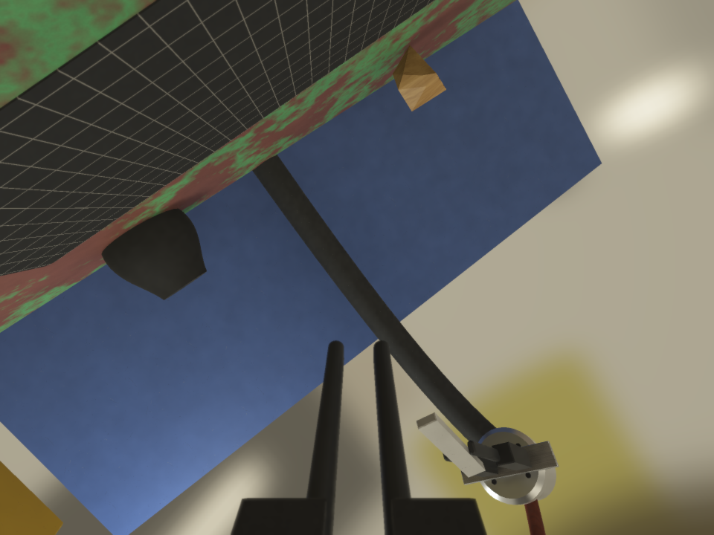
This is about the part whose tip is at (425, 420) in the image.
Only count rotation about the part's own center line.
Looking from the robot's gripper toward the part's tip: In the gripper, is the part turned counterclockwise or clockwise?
clockwise
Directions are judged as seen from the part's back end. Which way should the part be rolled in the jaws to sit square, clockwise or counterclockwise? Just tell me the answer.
counterclockwise
